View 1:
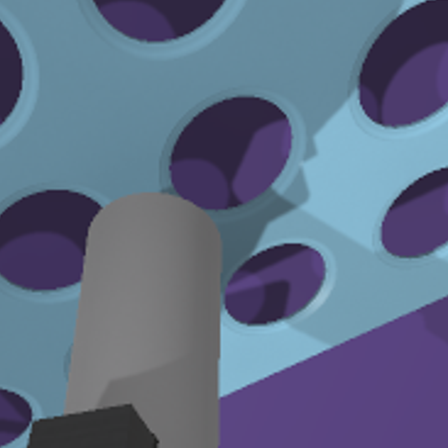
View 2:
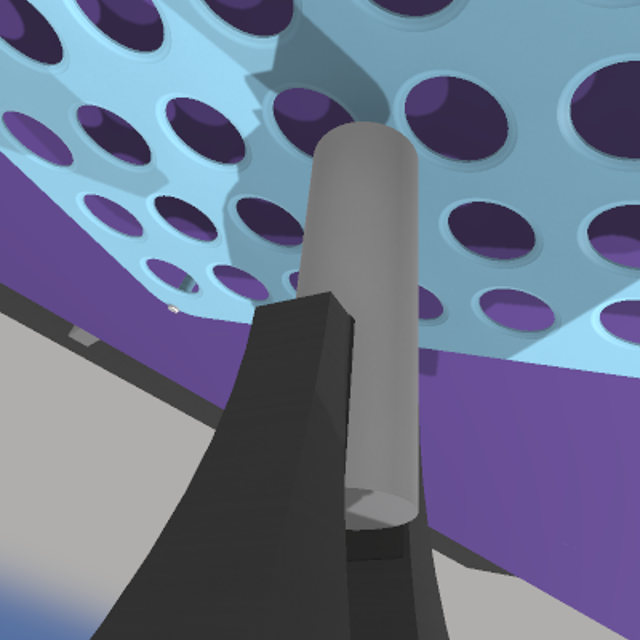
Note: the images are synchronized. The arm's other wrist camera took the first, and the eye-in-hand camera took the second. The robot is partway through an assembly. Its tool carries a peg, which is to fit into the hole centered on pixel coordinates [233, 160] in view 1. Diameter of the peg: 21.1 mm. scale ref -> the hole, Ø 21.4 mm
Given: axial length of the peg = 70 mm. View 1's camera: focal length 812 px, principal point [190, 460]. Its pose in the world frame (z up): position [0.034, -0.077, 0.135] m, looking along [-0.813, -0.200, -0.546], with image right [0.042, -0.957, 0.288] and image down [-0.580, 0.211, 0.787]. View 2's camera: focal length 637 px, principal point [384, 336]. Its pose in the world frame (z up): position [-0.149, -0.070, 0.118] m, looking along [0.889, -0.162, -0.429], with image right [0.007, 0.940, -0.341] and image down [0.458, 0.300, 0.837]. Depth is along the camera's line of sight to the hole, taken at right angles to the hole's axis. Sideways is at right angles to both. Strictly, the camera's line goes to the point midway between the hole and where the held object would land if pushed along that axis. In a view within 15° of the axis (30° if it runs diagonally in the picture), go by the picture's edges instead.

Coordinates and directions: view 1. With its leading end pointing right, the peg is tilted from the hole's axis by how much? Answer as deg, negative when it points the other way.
18
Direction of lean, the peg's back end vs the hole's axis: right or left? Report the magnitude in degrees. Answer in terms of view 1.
18° left
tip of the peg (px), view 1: [154, 245]
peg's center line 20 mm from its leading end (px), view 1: [147, 343]
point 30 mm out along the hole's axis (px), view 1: [300, 282]
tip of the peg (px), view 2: [366, 164]
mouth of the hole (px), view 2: [315, 130]
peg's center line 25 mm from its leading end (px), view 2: [359, 263]
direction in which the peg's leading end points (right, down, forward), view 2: [0.03, -0.85, 0.52]
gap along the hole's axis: 10.3 mm
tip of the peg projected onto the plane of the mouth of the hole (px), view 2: [383, 128]
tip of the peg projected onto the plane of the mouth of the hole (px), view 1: [138, 206]
